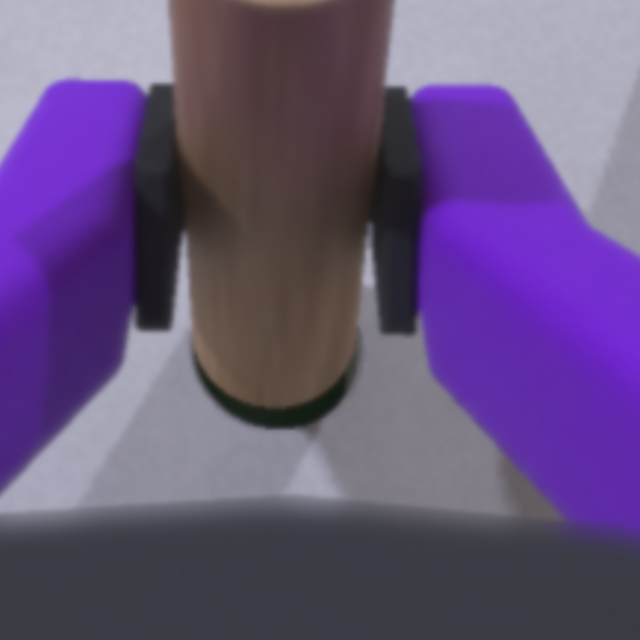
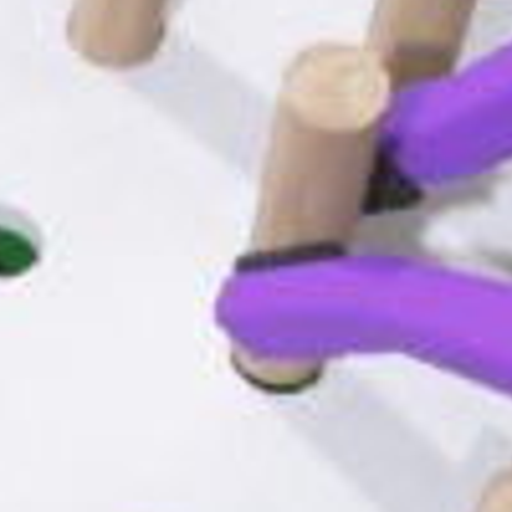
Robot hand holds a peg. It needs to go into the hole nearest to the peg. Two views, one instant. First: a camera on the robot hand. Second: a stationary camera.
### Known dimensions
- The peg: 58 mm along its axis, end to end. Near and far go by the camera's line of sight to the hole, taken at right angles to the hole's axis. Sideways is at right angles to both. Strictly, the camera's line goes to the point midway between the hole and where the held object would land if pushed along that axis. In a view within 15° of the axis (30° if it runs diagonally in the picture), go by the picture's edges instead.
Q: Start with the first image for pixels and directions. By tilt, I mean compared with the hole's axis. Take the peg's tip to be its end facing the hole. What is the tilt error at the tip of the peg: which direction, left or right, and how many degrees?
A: Right, 7°

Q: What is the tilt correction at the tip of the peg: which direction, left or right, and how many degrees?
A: Left, 7°

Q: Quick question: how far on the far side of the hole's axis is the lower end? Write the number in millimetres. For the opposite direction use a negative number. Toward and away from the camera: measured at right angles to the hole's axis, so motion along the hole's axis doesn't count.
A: +0.2
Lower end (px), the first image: (274, 327)
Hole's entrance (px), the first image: (277, 347)
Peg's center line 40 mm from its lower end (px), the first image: (279, 71)
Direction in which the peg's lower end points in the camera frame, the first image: [0.01, 0.48, 0.88]
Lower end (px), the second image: (277, 340)
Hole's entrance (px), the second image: (279, 352)
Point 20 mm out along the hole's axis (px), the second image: (304, 254)
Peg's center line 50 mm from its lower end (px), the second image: (326, 125)
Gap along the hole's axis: 3.0 mm
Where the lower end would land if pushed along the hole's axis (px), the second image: (274, 355)
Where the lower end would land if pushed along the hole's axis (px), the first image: (268, 341)

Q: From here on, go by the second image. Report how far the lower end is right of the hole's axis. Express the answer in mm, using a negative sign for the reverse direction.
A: -0.5

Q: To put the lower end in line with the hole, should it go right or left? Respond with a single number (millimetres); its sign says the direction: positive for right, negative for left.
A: +0.5

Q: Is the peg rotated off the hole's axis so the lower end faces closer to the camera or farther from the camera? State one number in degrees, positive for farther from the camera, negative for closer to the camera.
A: +7

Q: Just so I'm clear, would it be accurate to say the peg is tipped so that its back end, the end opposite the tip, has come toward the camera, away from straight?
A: Yes

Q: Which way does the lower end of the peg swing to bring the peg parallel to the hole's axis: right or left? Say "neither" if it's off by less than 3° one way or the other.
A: neither

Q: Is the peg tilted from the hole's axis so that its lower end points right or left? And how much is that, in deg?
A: Right, 1°
